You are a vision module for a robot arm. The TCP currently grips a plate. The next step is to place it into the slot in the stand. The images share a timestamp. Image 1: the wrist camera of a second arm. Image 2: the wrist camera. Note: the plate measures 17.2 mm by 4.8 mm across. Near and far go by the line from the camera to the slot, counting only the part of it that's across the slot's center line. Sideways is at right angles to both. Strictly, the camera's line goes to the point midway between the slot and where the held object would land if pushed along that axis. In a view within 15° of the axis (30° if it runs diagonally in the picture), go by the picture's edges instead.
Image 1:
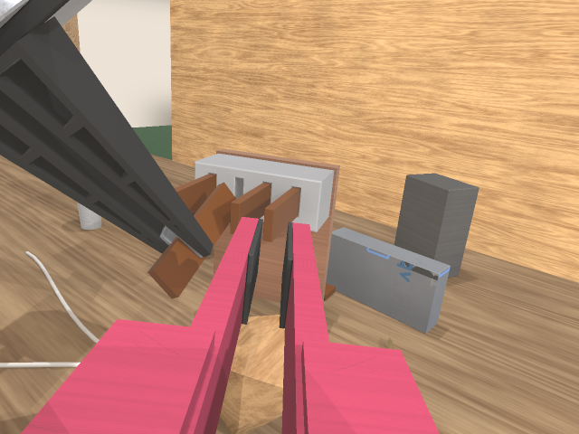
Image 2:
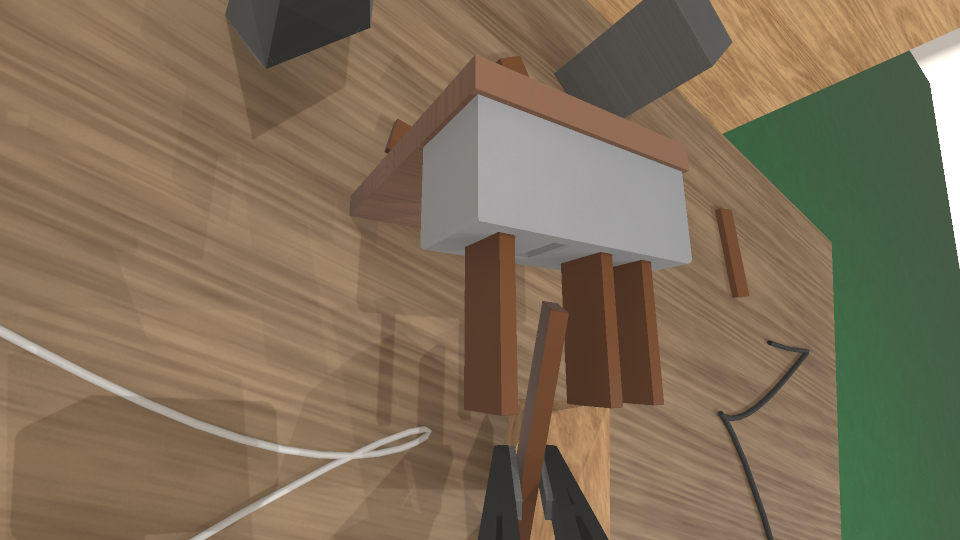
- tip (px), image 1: [230, 195]
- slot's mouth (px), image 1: [238, 192]
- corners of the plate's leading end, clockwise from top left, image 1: [218, 184], [224, 181], [241, 205], [235, 207]
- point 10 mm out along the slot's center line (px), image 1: [231, 196]
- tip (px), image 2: [554, 306]
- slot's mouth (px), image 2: [540, 251]
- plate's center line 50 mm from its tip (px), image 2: [525, 475]
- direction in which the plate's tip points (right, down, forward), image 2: [0.16, -0.99, -0.06]
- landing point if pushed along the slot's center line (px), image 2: [552, 250]
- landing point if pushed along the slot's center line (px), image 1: [241, 188]
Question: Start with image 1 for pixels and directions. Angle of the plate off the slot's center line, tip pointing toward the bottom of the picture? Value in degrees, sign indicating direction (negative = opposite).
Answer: -15.9
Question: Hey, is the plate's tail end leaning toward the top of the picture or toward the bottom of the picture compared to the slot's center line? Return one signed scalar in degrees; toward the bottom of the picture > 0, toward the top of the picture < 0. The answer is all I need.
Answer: +15.9
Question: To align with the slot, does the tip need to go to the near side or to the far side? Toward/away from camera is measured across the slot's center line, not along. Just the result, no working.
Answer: far side
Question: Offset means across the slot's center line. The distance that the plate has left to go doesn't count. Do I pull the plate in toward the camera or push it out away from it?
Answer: Push it out away from the camera, 3.4 mm.
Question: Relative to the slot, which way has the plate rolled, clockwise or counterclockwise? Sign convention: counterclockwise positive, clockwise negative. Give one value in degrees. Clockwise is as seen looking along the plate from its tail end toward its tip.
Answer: +31.7
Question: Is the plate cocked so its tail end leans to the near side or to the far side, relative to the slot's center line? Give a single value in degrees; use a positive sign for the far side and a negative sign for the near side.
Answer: +10.5
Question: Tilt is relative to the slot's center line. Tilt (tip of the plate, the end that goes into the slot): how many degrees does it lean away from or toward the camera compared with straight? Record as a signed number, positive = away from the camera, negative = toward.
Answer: -10.5°
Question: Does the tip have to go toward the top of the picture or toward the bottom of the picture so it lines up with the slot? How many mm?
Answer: down, 1.1 mm
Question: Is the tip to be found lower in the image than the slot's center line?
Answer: no
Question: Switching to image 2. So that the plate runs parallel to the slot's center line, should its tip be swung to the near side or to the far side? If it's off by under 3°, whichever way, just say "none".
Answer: far side
